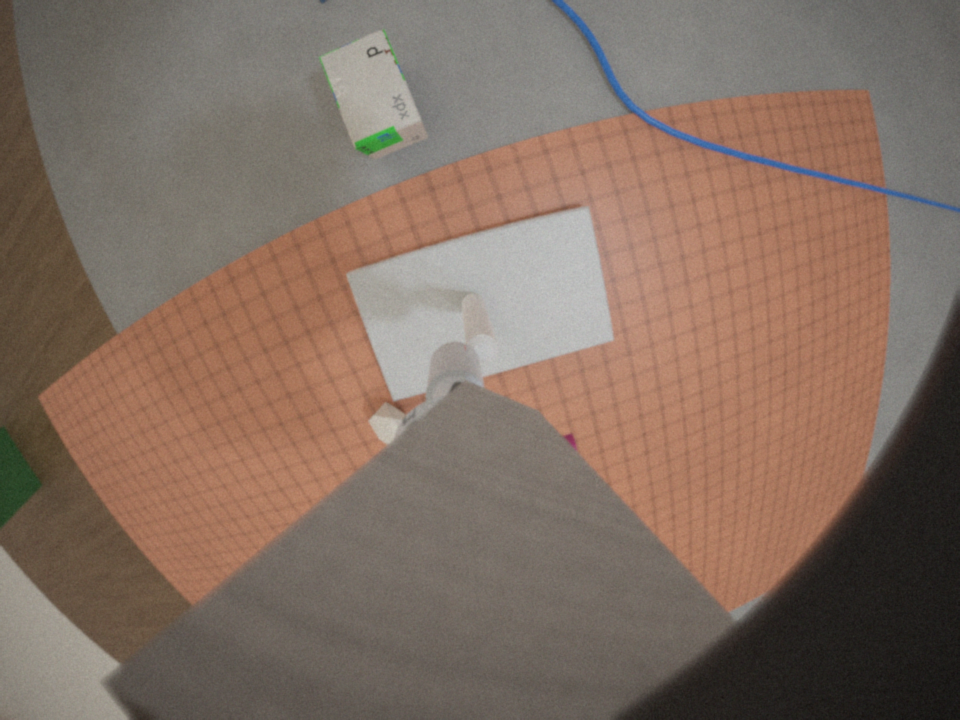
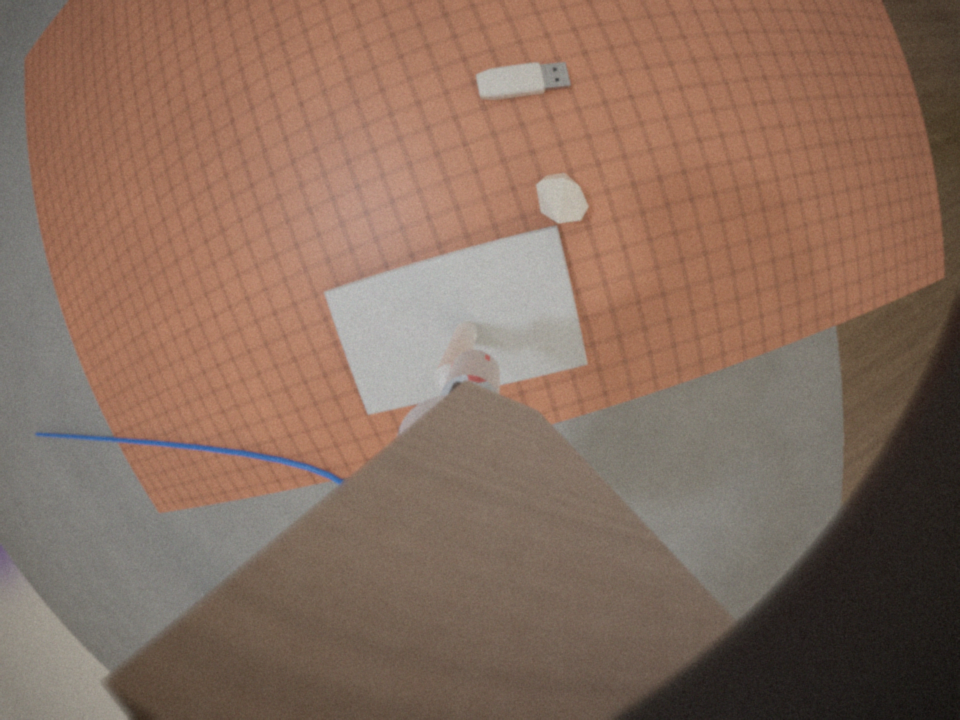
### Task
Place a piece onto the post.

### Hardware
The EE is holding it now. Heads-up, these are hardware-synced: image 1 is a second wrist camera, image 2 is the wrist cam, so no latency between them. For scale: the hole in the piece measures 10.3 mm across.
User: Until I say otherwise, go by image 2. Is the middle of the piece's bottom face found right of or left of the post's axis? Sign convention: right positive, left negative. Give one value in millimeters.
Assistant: 7.2
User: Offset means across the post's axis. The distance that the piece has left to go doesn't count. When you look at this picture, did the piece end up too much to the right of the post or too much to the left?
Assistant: right
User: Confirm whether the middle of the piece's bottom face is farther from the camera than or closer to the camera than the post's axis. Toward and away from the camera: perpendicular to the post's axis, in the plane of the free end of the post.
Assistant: Closer
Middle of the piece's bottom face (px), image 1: x=455, y=365
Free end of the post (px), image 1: x=482, y=352
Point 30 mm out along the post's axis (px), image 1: x=490, y=396
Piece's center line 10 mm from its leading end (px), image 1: x=455, y=378
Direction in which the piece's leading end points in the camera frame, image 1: [-0.06, -0.37, 0.93]
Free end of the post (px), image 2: x=448, y=381
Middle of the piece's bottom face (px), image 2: x=475, y=373
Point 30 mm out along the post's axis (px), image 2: x=432, y=425
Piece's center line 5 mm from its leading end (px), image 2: x=473, y=379
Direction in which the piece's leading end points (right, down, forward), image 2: [0.06, -0.32, 0.95]
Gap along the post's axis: 1.7 mm
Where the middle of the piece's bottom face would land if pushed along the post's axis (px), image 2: x=475, y=371
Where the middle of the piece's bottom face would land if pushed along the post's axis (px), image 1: x=455, y=363
